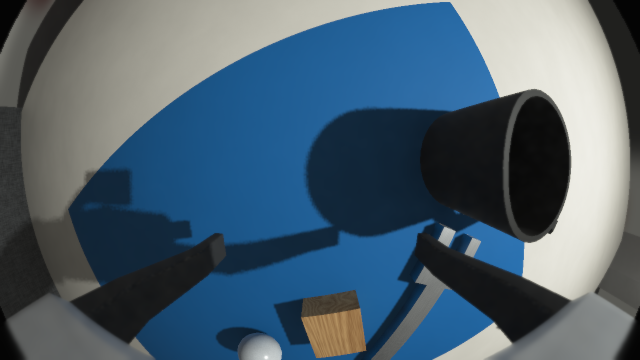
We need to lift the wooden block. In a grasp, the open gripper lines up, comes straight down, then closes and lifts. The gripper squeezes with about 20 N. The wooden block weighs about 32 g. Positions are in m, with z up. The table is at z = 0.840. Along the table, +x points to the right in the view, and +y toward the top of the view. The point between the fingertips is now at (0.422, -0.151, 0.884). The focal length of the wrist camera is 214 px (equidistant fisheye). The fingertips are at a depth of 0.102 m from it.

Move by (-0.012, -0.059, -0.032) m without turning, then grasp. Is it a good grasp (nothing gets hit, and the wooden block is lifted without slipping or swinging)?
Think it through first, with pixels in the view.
Open fingertips: (239, 296) and (371, 299)
Their height above the table: 0.012 m
Way in: clear.
The fingers overlap it by 0.011 m from their tips.
They meet a corner or a slope.
That's too steep for friction to hold.
Answer: No.
